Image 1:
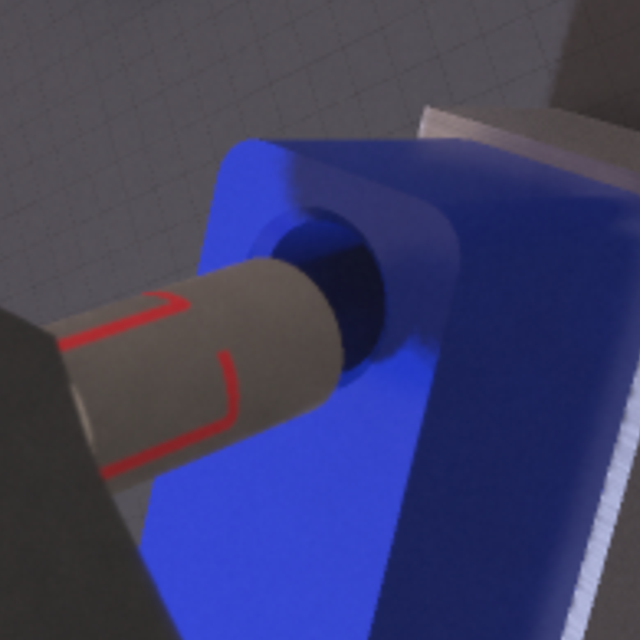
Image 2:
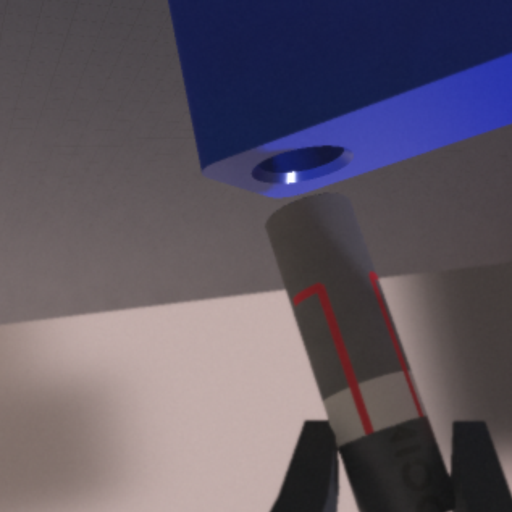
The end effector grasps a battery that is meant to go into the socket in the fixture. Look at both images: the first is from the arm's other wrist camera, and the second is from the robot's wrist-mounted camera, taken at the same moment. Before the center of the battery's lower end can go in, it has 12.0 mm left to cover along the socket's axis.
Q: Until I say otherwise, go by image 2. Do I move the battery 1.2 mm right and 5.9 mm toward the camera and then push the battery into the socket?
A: No. That move goes the wrong way. Swing the battery's rear end 7 degrees left and 7 degrees away from the camera, pivoting on its tip. Move the battery 1.2 mm right and 5.9 mm away from the camera. Then guide it straight in.
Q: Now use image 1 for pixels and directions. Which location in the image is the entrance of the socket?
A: (311, 298)
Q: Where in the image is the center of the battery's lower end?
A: (278, 335)
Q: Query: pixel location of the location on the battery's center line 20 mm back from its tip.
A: (156, 380)
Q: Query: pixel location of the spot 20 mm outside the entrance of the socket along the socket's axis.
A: (195, 308)
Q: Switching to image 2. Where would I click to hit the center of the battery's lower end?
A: (307, 213)
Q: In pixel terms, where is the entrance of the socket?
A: (303, 165)
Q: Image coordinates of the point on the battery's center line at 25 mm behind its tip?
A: (346, 325)
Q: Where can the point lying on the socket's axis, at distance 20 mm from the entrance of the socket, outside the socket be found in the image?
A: (322, 254)
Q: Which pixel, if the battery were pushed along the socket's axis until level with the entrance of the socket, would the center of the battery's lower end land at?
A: (295, 157)
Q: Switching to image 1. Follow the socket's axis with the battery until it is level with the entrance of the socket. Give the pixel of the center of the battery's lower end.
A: (347, 327)
